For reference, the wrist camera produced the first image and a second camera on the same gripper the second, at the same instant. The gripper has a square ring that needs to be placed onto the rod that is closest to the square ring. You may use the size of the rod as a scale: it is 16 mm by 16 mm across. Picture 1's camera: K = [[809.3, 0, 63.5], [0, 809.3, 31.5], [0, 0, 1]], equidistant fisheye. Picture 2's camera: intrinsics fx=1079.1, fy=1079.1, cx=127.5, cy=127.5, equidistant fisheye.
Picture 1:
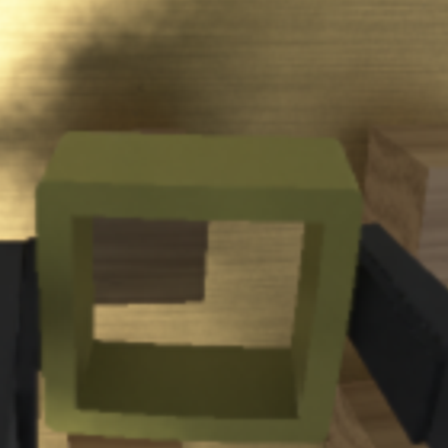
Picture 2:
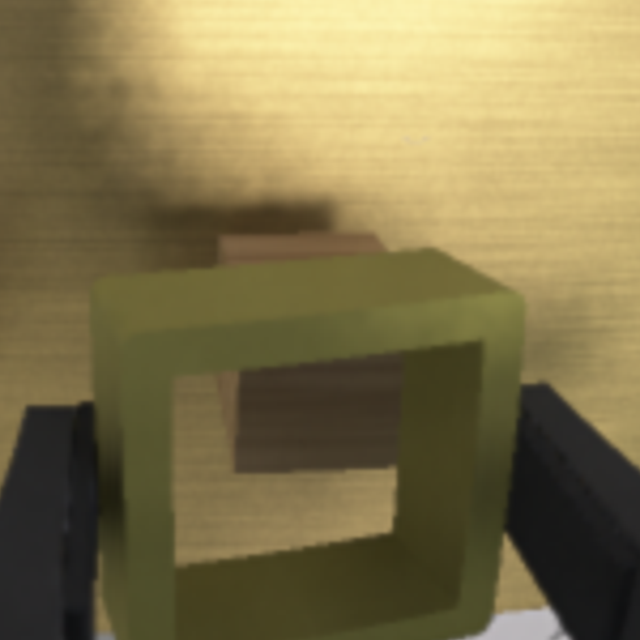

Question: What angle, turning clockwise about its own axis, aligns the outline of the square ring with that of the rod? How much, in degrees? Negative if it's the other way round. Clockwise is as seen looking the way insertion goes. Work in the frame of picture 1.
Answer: 1

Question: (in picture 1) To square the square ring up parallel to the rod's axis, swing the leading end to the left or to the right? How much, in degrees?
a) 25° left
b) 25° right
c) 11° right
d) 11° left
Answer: d

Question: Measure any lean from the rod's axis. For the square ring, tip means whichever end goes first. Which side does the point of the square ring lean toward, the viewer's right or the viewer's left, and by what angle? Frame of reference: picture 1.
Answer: The viewer's right, 11°
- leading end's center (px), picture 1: (196, 260)
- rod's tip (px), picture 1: (139, 243)
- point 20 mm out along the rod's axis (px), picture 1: (159, 329)
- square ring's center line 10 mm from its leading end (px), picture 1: (193, 308)
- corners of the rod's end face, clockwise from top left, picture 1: (69, 179), (211, 177), (203, 302), (69, 305)
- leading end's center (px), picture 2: (273, 433)
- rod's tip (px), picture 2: (329, 392)
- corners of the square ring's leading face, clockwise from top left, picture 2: (88, 276), (444, 244), (423, 556), (101, 607)
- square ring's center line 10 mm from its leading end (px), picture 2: (315, 487)
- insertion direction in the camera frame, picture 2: [-0.01, -0.22, 0.98]
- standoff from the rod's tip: 6.1 mm
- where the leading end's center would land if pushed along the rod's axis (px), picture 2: (264, 400)
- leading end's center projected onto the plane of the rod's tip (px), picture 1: (188, 238)

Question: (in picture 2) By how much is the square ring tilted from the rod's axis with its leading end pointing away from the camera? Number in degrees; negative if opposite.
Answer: 1
